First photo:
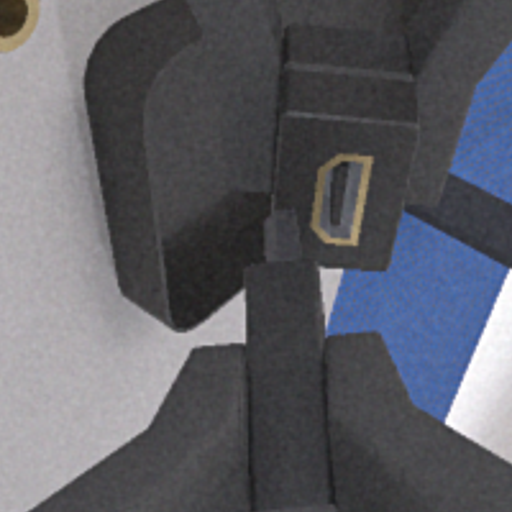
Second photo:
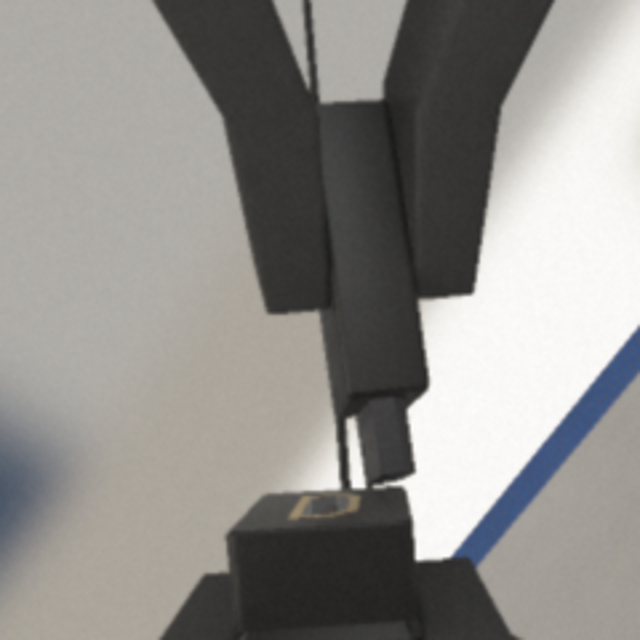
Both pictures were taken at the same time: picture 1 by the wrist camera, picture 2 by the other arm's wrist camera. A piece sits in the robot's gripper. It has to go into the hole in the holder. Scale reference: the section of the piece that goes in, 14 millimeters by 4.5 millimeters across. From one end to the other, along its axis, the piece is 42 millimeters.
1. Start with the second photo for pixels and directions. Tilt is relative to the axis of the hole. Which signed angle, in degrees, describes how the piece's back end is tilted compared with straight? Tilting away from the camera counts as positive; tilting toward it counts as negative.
+11°

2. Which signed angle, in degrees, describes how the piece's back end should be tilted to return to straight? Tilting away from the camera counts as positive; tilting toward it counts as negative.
-11°

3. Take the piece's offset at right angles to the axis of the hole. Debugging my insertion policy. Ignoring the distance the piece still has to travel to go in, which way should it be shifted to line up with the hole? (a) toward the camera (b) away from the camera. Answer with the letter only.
a

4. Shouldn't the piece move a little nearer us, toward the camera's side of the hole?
Yes

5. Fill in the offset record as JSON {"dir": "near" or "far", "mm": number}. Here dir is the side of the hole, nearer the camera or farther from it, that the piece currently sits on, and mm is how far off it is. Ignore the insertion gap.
{"dir": "far", "mm": 6.3}

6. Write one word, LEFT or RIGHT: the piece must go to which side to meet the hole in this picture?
LEFT

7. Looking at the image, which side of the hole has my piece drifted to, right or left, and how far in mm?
Right, 7.5 mm

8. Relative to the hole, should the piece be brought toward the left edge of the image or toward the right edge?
It should be brought toward the left edge.

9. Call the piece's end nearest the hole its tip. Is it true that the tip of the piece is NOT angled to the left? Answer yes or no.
yes

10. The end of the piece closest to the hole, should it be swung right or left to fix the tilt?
It should be swung left.
